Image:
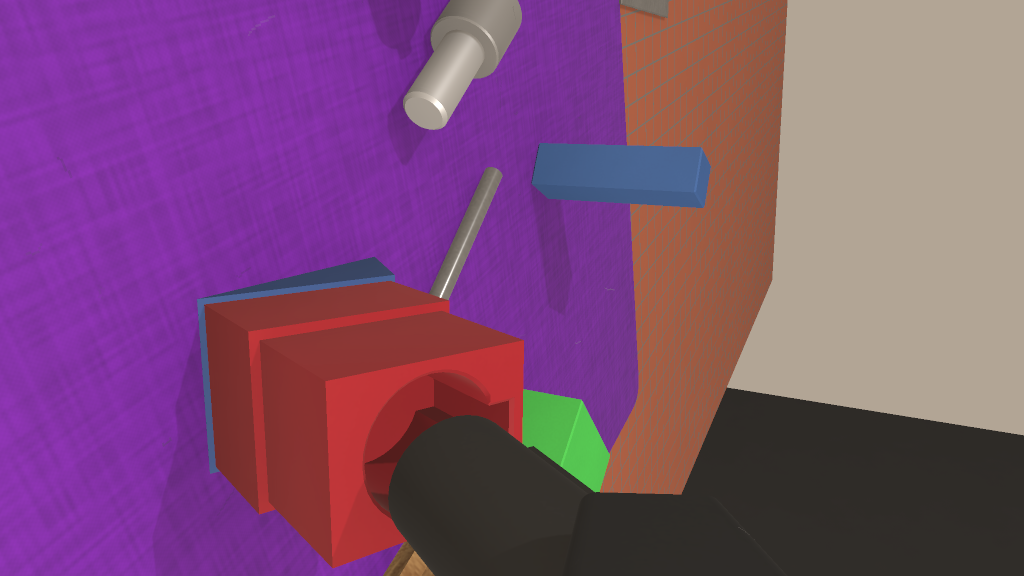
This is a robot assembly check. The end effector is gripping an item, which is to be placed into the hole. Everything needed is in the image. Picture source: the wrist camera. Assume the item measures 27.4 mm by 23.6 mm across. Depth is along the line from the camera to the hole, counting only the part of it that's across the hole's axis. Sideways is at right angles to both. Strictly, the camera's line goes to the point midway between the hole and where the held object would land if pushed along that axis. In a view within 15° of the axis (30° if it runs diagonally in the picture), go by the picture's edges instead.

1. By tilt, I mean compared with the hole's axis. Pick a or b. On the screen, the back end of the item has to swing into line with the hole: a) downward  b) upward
b
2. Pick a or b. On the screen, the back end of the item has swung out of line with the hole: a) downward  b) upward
a
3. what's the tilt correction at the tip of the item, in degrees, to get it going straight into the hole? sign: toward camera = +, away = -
+3°
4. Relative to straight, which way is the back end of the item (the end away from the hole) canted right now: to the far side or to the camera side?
Camera side
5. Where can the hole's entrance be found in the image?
(434, 446)
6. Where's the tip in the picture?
(451, 478)
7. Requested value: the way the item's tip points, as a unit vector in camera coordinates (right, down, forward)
[-0.52, -0.24, 0.82]
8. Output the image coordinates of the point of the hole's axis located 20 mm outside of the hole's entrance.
(503, 489)
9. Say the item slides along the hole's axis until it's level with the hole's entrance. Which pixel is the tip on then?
(425, 461)
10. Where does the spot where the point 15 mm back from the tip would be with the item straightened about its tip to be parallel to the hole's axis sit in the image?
(505, 514)
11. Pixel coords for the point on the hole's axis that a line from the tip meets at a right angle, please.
(460, 462)
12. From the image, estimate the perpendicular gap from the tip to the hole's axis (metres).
0.0030
